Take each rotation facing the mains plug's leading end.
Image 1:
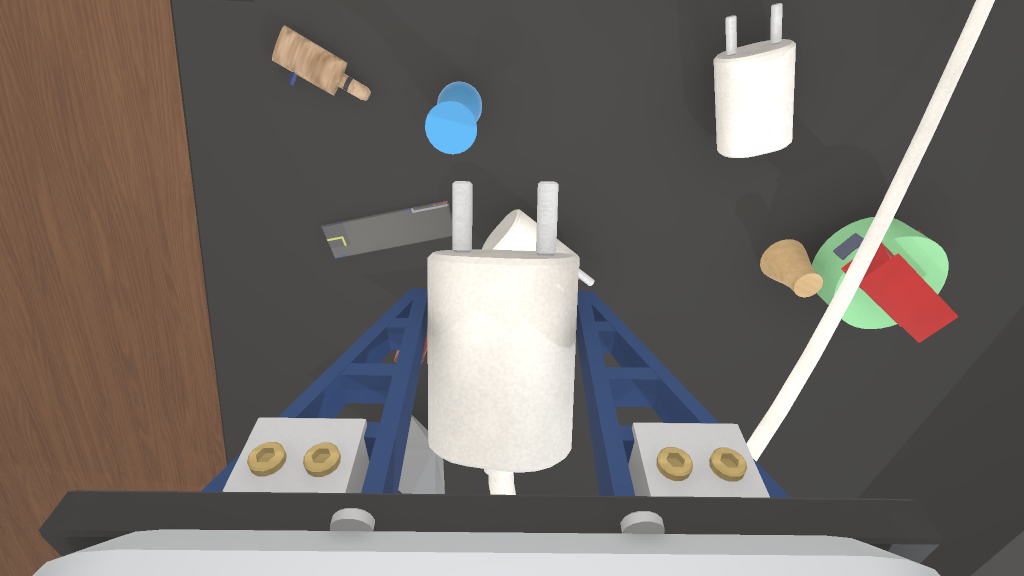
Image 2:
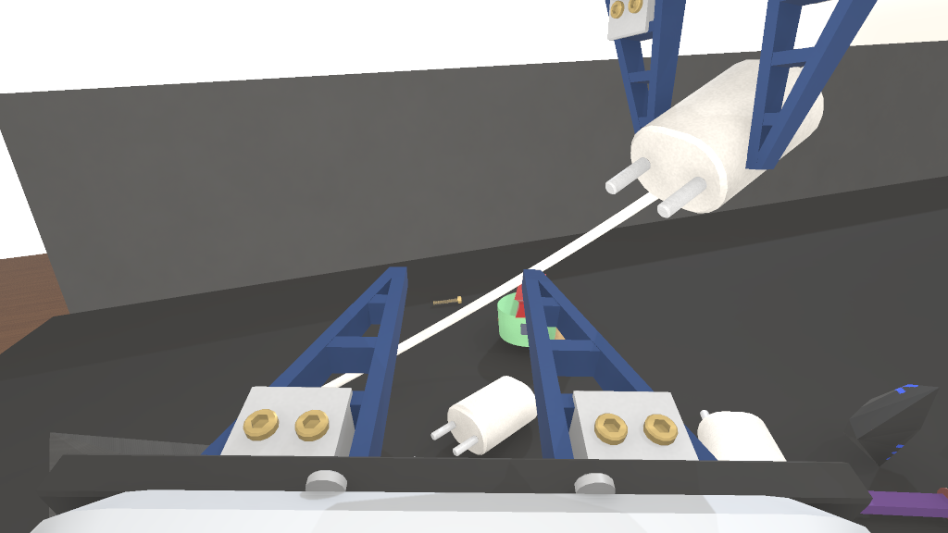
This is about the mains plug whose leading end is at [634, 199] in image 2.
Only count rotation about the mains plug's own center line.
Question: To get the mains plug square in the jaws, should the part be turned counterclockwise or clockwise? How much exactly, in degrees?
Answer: 15 deg counterclockwise
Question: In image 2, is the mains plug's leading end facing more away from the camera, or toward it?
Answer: toward
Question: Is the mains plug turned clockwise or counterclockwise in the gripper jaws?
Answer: clockwise
